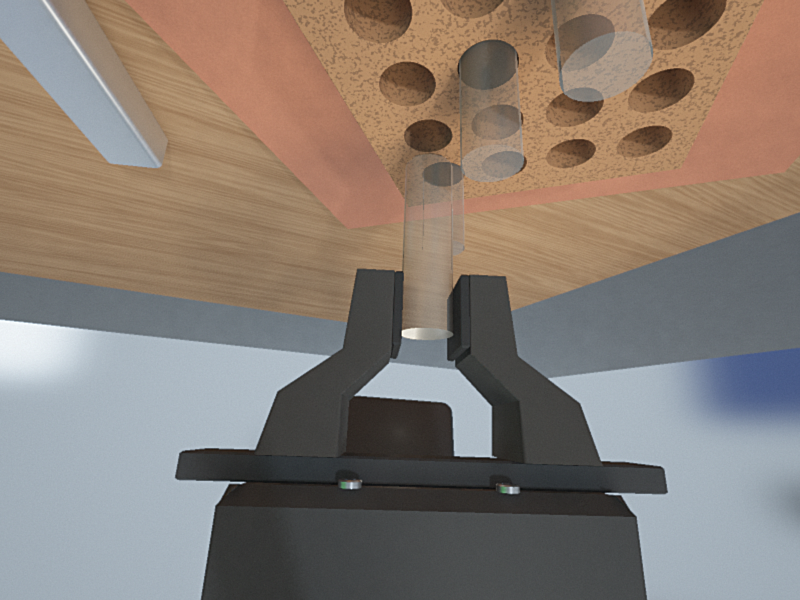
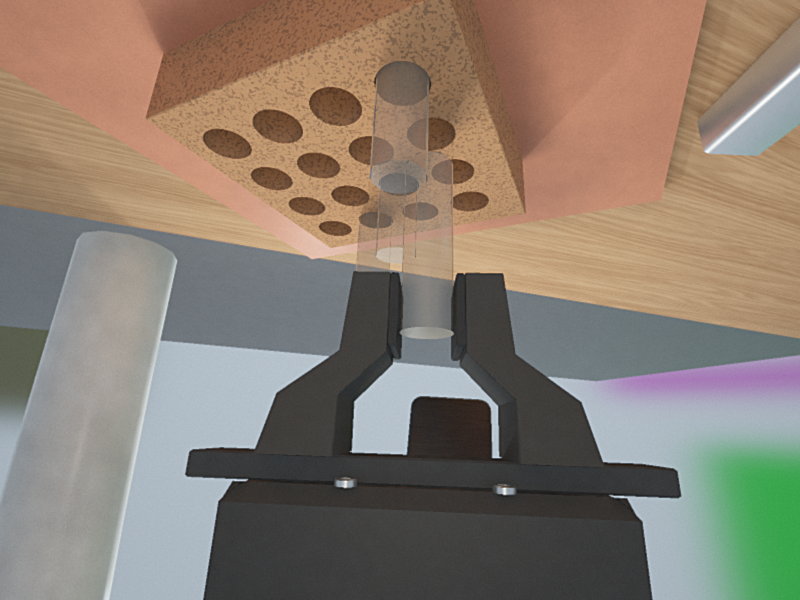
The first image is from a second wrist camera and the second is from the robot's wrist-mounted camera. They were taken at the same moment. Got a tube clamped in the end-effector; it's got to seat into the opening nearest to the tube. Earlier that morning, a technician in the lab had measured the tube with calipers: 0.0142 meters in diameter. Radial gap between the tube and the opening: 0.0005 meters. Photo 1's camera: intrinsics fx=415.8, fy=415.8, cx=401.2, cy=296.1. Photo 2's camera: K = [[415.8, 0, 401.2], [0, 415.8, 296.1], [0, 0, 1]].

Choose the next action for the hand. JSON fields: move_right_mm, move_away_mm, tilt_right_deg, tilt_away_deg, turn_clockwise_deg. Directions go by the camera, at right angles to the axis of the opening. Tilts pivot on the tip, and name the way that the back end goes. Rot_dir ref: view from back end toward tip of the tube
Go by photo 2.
{"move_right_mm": 0.4, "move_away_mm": 0.0, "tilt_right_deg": 0, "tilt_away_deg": 0, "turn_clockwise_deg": 0}
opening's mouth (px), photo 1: [428, 136]
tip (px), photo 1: [429, 166]
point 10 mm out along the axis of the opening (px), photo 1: [427, 164]
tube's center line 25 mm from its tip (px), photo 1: [427, 241]
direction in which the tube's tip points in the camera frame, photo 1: [0.03, -0.95, 0.31]
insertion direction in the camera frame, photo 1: [0.03, -0.95, 0.31]
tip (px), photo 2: [429, 164]
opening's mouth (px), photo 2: [431, 134]
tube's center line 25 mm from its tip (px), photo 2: [428, 239]
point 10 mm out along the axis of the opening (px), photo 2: [430, 162]
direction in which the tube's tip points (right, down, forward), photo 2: [0.03, -0.95, 0.31]
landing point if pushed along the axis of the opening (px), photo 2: [429, 134]
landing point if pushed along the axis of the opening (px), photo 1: [429, 136]
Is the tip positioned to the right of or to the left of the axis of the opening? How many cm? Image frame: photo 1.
0.04 cm right
